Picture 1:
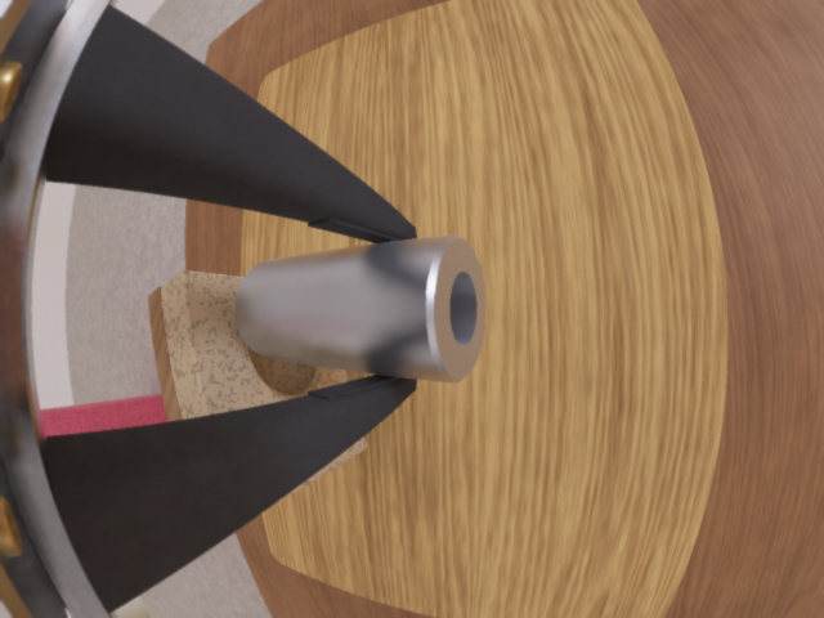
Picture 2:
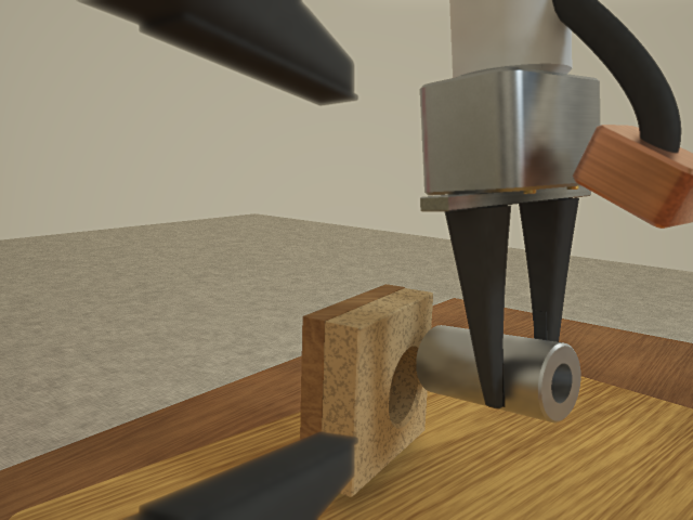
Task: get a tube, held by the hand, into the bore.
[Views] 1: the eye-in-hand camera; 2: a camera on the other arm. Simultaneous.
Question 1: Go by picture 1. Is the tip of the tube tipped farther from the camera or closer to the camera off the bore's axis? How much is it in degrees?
farther, 11 deg
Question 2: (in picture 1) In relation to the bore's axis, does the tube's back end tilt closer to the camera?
yes
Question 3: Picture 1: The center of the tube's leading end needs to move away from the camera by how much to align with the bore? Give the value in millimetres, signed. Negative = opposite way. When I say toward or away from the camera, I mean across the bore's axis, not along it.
11.1
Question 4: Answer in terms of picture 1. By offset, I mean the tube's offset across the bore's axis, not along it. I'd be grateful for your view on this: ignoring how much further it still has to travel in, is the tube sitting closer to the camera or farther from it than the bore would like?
closer
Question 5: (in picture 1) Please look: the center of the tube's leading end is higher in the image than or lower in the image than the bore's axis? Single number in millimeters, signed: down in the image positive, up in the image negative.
-14.7
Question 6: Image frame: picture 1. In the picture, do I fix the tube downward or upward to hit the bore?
Fix it downward in the picture.
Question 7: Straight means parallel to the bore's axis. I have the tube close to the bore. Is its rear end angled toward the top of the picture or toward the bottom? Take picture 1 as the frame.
Bottom
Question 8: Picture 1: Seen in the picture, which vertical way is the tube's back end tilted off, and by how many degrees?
Down, 15°
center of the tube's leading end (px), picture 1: (276, 308)
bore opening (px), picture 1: (288, 346)
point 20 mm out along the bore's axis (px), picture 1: (325, 333)
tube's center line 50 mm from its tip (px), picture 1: (395, 308)
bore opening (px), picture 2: (407, 387)
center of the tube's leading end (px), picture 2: (438, 359)
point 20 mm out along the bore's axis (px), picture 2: (443, 395)
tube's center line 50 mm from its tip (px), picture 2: (523, 375)
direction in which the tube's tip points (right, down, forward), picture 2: [-0.67, -0.05, 0.74]
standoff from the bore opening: 11.6 mm
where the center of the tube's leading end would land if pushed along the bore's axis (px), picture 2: (418, 354)
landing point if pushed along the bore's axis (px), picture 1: (256, 318)
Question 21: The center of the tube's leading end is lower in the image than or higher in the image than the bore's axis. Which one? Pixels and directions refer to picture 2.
higher
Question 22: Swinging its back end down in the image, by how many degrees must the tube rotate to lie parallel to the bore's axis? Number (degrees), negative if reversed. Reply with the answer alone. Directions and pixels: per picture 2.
0
